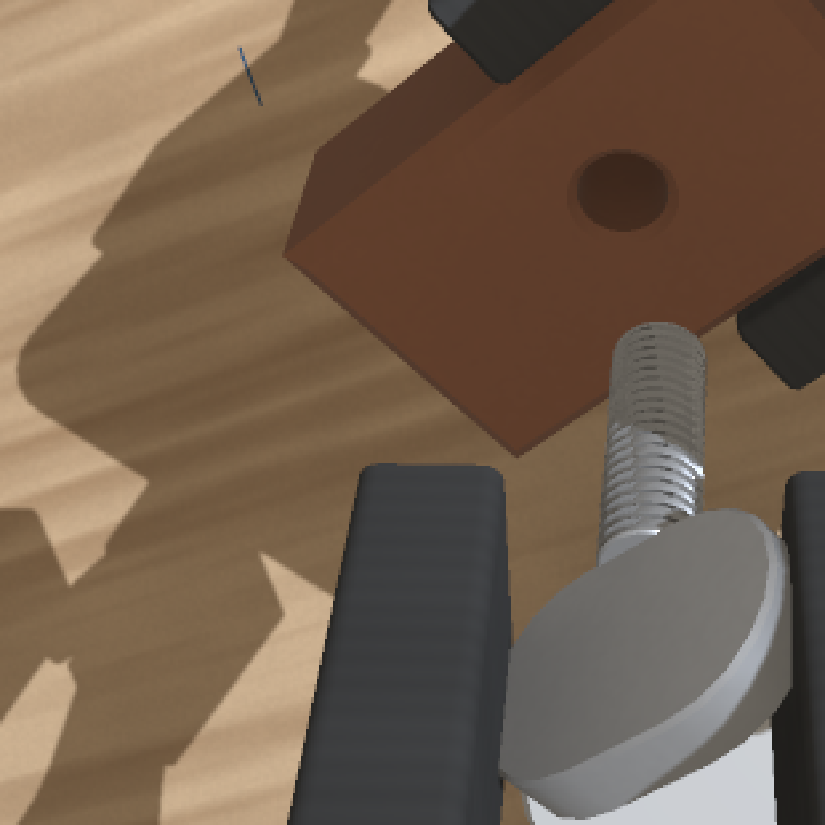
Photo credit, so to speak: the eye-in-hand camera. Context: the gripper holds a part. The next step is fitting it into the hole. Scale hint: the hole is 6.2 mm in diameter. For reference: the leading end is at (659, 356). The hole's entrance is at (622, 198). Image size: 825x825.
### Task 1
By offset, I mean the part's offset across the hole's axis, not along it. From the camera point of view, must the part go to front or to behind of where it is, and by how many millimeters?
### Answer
To front, 3 mm
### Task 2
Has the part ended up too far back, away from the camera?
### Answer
Yes
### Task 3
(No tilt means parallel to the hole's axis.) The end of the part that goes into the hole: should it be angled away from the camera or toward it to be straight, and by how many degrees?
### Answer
Away from the camera, 3°
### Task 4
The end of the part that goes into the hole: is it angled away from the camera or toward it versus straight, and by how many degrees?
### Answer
Toward the camera, 3°
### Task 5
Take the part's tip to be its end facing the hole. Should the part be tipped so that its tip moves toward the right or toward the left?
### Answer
Its tip should move toward the left.
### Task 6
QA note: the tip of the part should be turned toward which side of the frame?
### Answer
Left
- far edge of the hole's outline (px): (622, 236)
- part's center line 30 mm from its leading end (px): (639, 746)
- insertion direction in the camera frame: [0.00, -0.60, 0.80]
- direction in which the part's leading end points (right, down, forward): [0.03, -0.65, 0.76]
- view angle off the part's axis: 40 degrees
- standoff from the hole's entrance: 14 mm
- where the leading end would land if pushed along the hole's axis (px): (660, 236)
